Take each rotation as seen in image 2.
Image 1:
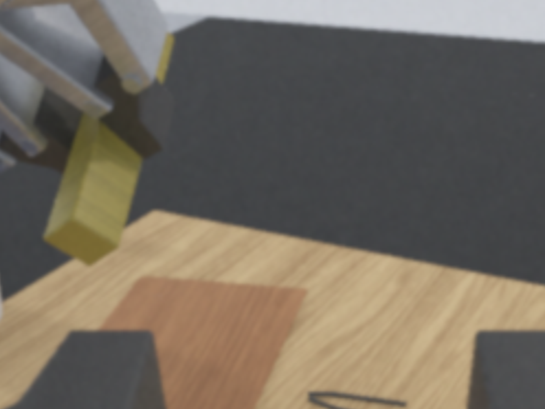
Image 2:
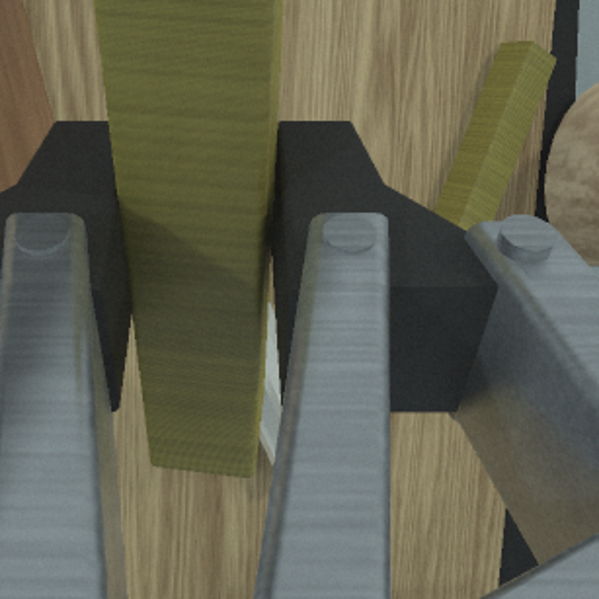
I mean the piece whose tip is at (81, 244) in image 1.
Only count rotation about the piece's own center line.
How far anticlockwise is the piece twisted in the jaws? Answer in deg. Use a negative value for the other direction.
-8
